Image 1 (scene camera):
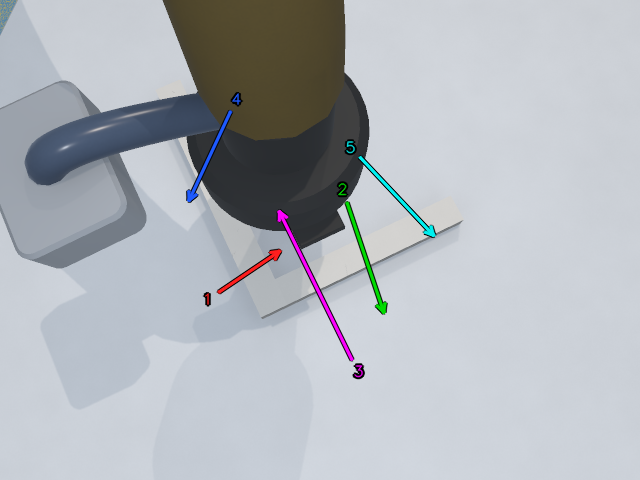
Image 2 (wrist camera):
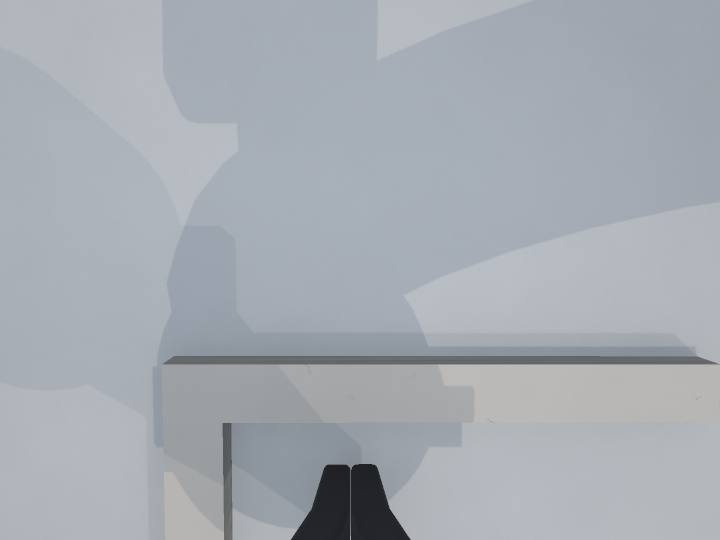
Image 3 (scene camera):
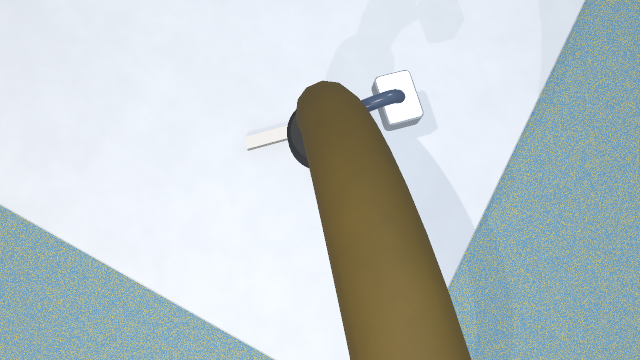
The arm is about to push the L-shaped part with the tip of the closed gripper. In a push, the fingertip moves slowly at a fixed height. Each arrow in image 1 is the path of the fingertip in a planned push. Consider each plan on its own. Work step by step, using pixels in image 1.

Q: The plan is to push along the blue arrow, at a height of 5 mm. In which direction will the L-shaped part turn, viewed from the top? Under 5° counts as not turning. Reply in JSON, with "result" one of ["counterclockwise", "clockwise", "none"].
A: Center of mass: [283, 218]
Path: [230, 111] to [189, 200]
Looking along the push, its line passes 58 mm right of the center of mass.
Pushing on the right turns it counterclockwise.
Answer: {"result": "counterclockwise"}

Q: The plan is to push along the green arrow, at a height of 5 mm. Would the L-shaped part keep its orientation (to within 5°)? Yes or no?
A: Center of mass: [283, 218]
Path: [347, 203] to [383, 312]
Looking along the push, its line passes 40 mm left of the center of mass.
Pushing on the left turns it clockwise.
Answer: No

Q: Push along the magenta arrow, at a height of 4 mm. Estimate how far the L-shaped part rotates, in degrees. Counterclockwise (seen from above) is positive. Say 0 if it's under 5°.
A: Center of mass: [283, 218]
Path: [351, 359] to [279, 211]
The line of the push goes through the center of mass.
That leaves almost no lever to turn it.
Answer: 0
